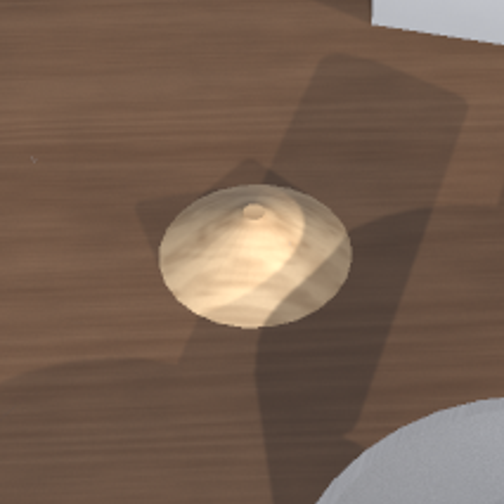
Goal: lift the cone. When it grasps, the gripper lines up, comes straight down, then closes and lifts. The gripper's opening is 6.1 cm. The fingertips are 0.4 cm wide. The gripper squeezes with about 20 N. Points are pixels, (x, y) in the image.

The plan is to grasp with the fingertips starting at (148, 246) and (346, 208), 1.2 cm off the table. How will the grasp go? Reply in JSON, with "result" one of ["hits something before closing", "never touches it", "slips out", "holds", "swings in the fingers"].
{"result": "slips out"}
